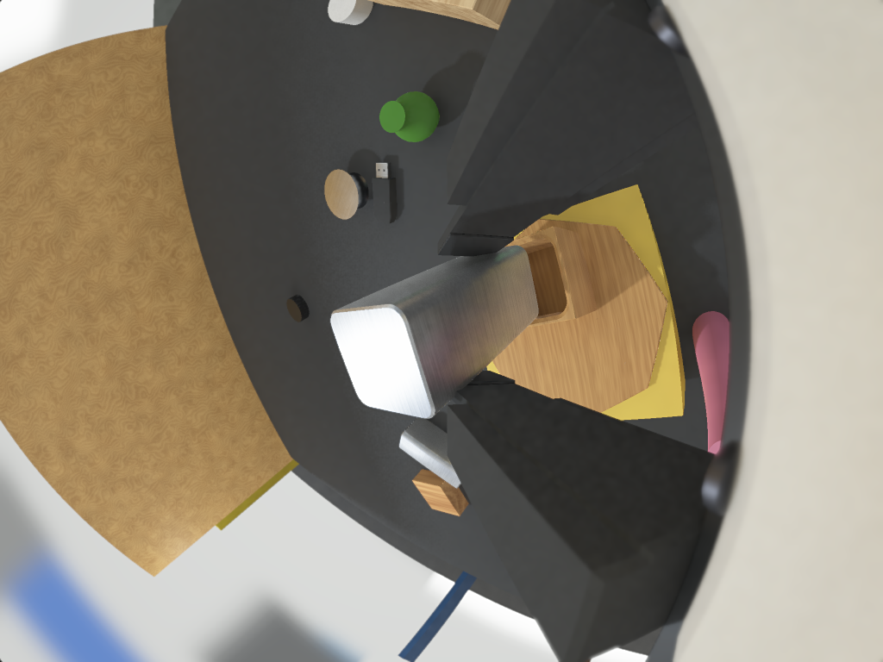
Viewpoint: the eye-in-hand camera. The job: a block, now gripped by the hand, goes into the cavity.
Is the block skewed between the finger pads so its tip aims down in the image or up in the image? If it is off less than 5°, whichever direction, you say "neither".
up
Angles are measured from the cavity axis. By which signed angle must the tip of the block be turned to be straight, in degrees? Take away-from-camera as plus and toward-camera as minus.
-3°
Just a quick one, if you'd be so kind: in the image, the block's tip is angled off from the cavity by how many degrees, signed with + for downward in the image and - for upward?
-13°
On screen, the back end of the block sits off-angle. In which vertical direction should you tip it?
Up
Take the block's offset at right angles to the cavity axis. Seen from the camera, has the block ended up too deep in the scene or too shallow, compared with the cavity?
Too deep
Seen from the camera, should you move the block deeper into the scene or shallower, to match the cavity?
Shallower
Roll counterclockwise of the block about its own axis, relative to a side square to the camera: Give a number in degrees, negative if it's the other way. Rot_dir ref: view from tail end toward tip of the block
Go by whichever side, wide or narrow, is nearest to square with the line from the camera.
-23
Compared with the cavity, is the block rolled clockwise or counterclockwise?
clockwise
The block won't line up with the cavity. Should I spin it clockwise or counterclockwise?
Spin it 9° counterclockwise.
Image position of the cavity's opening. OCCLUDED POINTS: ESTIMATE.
(524, 282)
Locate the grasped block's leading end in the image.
(499, 285)
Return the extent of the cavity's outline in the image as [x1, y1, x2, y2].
[485, 234, 568, 326]
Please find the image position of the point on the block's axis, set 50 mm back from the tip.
(436, 325)
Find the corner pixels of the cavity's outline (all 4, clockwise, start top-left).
(485, 256), (548, 234), (568, 313), (502, 326)
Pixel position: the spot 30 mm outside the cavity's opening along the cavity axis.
(492, 285)
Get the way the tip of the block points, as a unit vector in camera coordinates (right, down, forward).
[0.58, -0.39, 0.72]
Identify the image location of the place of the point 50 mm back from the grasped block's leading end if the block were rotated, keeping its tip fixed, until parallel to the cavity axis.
(425, 294)
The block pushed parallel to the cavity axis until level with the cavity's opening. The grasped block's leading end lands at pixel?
(516, 283)
